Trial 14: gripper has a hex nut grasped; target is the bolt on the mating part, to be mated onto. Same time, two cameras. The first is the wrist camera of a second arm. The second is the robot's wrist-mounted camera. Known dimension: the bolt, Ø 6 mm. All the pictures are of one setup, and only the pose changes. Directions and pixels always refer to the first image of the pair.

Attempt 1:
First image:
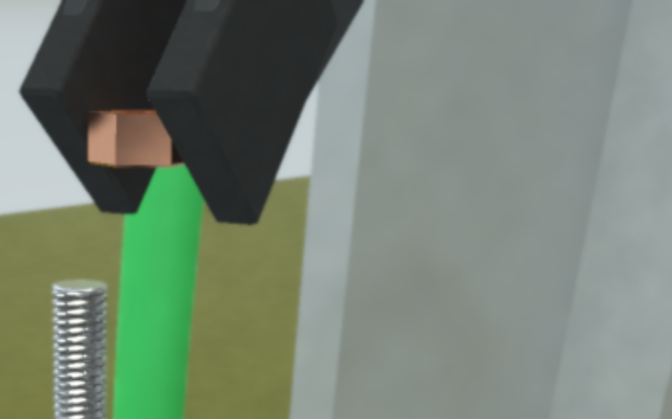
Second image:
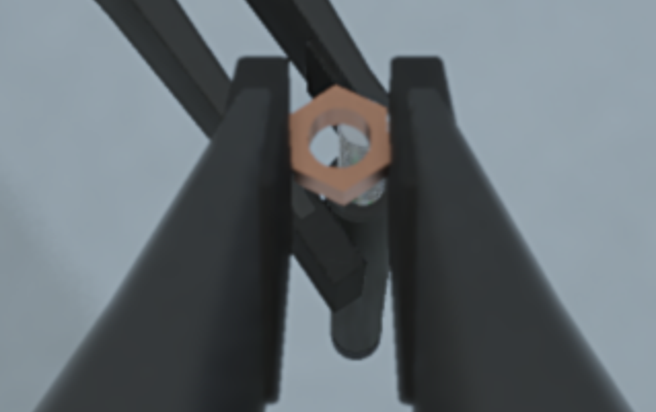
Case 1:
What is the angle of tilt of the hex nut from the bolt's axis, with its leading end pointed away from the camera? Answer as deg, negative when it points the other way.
0
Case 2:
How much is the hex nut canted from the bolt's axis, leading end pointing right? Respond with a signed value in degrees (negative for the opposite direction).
0
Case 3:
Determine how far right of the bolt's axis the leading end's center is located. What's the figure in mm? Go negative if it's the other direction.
6.3
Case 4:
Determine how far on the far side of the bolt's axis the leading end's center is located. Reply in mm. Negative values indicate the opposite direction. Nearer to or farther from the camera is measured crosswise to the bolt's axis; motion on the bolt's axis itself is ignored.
4.8
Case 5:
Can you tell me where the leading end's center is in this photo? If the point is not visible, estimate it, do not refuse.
[140, 163]
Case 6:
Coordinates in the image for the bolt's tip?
[80, 284]

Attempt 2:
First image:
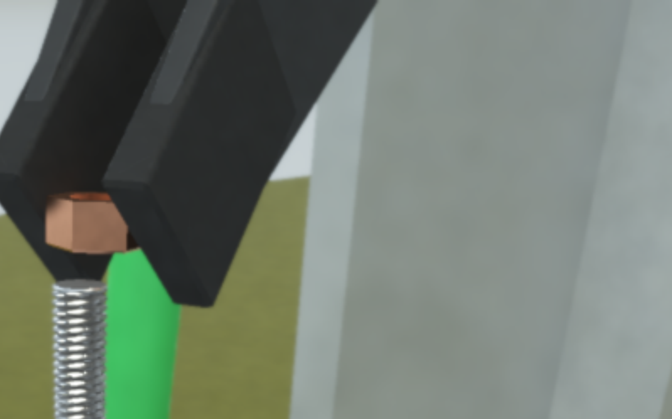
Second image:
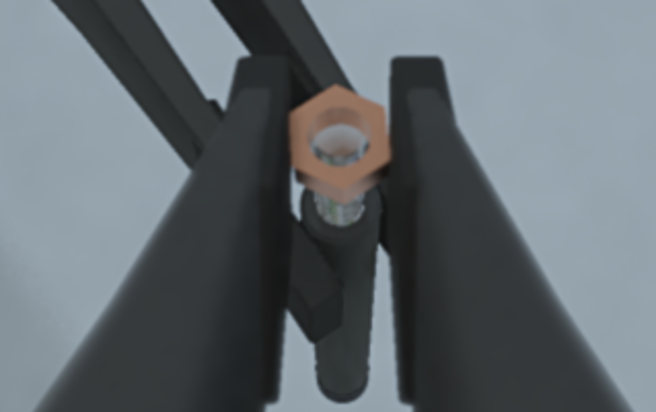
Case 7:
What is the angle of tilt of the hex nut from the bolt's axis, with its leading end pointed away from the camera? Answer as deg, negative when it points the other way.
0
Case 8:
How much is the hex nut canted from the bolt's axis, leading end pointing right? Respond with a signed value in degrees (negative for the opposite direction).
-1
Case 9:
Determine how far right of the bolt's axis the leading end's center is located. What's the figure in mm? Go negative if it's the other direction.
1.9
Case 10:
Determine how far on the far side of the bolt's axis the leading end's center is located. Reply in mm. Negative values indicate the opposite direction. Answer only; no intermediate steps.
3.1
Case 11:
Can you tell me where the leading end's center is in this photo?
[98, 246]
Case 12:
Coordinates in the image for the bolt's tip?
[80, 284]

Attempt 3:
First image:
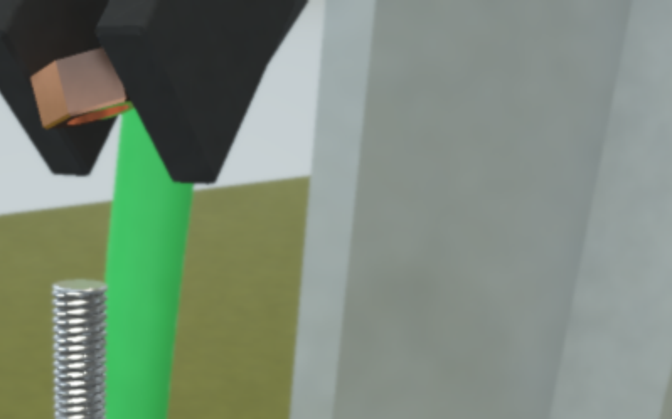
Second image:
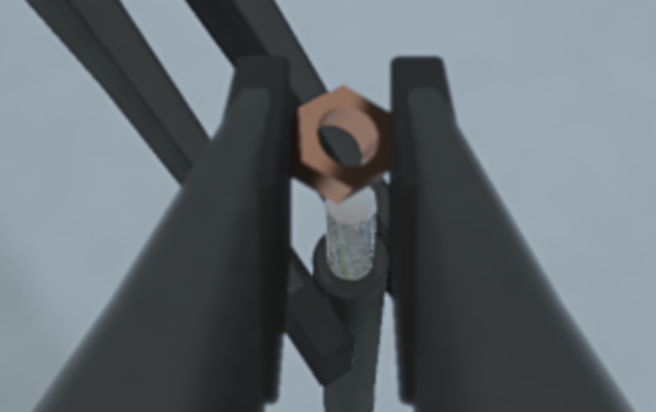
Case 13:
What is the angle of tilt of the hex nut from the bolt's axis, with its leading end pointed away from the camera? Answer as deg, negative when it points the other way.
-9
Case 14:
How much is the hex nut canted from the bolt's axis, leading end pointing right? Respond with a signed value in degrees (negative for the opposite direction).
15
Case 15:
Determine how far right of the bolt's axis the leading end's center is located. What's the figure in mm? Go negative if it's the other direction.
1.8
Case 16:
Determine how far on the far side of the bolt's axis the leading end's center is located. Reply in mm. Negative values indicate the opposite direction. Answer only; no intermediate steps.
-0.7
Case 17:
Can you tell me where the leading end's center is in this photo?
[98, 115]
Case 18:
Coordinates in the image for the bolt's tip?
[80, 284]

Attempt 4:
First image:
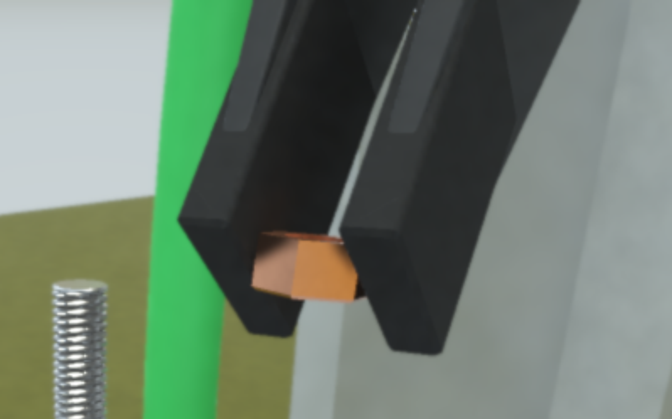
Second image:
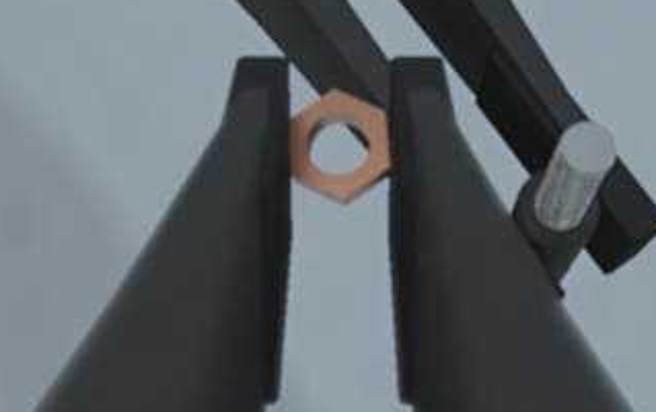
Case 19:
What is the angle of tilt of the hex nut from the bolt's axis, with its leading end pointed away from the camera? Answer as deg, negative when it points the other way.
-4
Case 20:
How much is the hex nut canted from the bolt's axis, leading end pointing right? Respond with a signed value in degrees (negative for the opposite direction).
-4
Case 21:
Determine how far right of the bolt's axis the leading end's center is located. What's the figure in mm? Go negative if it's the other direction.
22.7
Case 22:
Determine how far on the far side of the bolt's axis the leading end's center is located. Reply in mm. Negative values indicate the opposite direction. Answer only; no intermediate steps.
-11.4
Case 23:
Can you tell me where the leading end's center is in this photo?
[310, 294]
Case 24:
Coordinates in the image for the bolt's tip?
[80, 284]

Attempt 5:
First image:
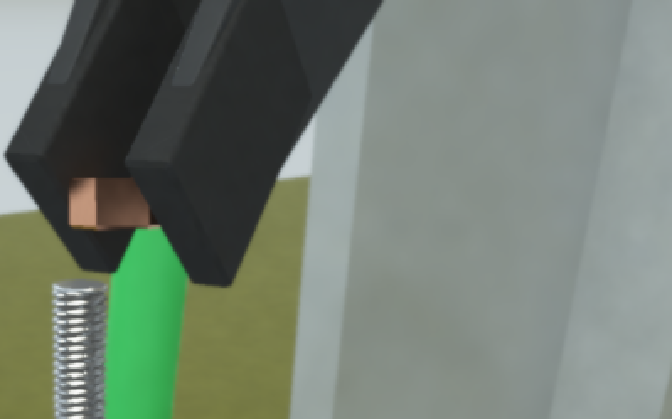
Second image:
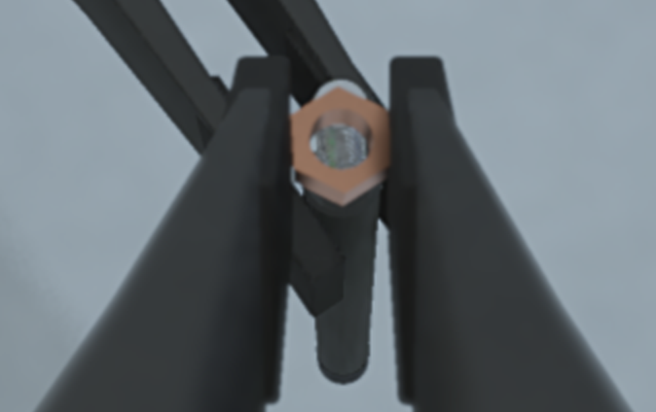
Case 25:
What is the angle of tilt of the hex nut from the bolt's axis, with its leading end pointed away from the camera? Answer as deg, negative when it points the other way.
-5
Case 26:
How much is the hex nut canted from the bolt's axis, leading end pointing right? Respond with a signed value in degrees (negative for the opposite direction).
1
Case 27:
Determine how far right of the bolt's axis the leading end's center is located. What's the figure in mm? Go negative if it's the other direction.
4.3
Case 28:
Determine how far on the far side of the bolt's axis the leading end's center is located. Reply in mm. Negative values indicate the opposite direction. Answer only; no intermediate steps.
6.3
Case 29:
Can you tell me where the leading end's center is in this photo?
[121, 227]
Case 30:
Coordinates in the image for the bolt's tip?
[80, 284]
